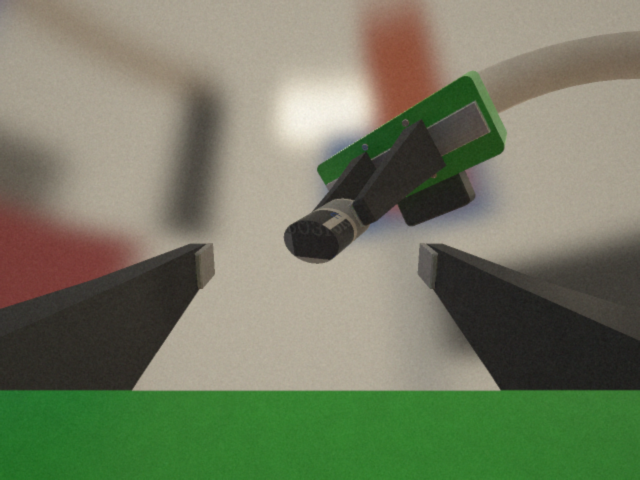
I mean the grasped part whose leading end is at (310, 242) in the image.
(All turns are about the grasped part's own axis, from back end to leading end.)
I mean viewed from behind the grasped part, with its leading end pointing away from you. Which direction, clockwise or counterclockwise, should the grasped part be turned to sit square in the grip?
Clockwise
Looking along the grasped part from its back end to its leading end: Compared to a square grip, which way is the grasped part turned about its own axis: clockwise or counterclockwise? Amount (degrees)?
24 deg counterclockwise
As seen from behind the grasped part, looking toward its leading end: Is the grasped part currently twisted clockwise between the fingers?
No
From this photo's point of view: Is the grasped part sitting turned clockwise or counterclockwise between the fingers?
Clockwise
